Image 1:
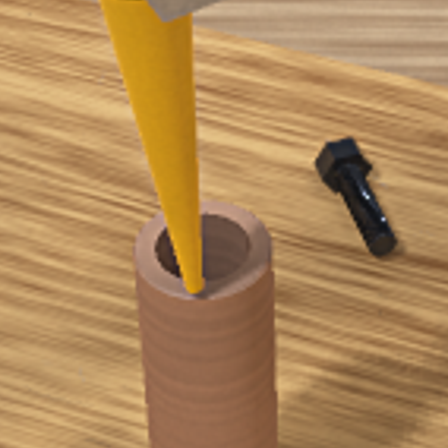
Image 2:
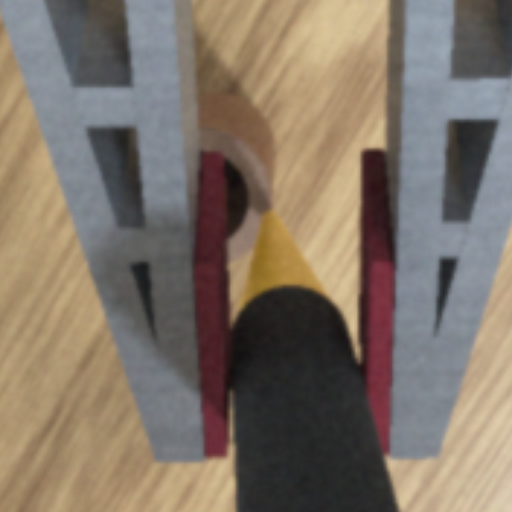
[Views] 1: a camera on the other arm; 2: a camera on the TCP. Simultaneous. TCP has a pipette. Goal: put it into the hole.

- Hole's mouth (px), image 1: [202, 247]
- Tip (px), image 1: [194, 286]
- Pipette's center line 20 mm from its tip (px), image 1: [176, 179]
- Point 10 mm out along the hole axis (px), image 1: [199, 191]
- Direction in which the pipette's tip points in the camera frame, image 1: [0.11, 0.59, 0.80]
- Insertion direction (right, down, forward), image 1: [0.04, 0.64, 0.77]
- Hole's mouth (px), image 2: [200, 199]
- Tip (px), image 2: [270, 218]
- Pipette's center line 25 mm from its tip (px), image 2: [277, 266]
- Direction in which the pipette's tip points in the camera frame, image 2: [-0.02, -0.32, 0.95]
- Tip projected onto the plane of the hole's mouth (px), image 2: [270, 216]
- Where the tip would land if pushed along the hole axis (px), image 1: [195, 297]
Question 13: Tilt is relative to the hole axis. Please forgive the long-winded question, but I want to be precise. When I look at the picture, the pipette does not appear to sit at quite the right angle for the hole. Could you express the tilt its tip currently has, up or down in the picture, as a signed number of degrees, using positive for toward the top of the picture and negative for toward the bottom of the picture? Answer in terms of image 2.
+4°
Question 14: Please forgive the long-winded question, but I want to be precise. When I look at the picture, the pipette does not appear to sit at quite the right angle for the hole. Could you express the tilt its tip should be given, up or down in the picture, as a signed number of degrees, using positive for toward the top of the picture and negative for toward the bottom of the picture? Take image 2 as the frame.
-4°
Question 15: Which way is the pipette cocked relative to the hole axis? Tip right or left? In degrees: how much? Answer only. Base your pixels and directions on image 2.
3 degrees left
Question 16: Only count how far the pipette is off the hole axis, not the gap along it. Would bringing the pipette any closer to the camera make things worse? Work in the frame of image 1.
Yes
